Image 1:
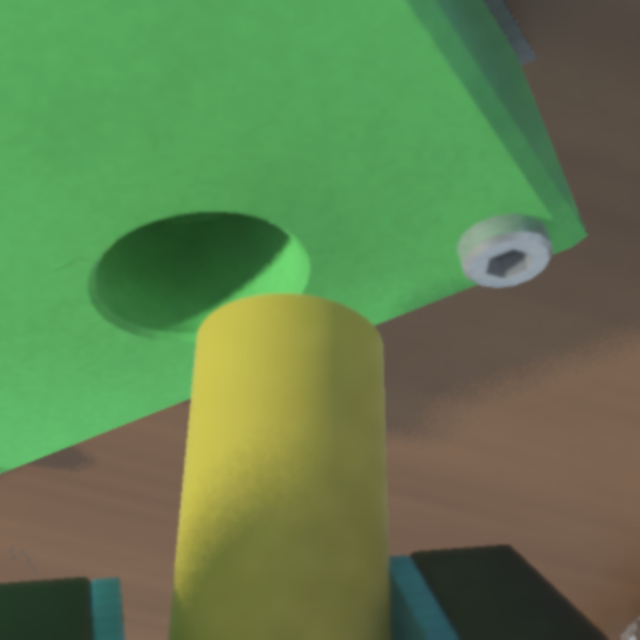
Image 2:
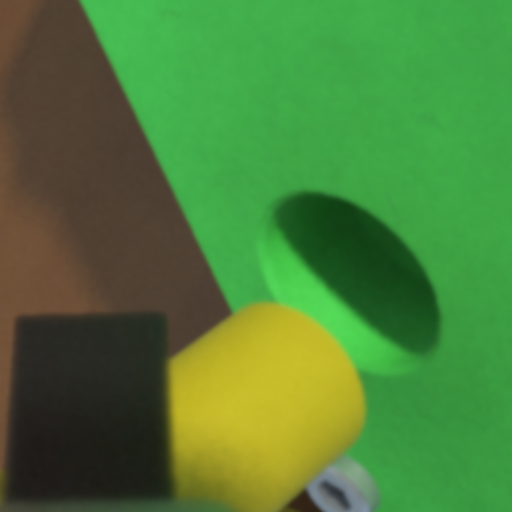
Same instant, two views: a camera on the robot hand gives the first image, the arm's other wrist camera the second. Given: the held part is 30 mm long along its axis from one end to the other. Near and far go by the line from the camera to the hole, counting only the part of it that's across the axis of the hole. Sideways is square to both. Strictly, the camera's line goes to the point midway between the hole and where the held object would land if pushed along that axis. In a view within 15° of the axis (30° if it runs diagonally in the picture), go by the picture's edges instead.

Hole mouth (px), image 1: [199, 280]
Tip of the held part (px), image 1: [289, 347]
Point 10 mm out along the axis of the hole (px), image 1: [212, 401]
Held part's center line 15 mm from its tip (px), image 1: [282, 552]
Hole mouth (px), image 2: [345, 285]
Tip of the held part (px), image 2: [289, 381]
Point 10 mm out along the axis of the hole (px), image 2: [264, 363]
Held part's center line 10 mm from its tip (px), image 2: [209, 446]
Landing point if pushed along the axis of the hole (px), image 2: [335, 336]
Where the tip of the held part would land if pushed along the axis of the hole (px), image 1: [277, 277]

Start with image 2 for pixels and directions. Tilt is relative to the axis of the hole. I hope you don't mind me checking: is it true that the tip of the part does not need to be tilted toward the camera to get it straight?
No

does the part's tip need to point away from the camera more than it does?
no

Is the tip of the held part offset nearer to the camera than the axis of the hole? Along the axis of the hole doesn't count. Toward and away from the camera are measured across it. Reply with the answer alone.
No

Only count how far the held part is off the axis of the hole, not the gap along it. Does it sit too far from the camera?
Yes.

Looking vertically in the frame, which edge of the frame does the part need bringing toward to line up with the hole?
The top edge
